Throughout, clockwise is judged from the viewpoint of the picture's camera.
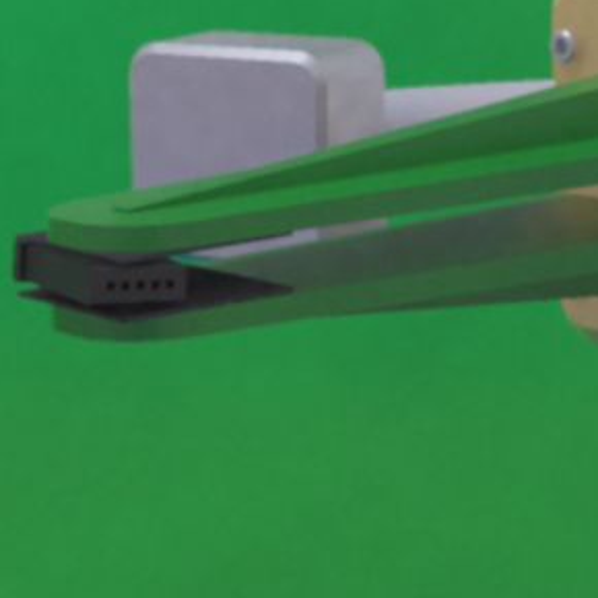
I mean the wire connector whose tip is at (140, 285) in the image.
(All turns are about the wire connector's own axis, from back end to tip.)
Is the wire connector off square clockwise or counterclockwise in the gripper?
Clockwise
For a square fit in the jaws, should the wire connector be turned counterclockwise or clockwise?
Counterclockwise
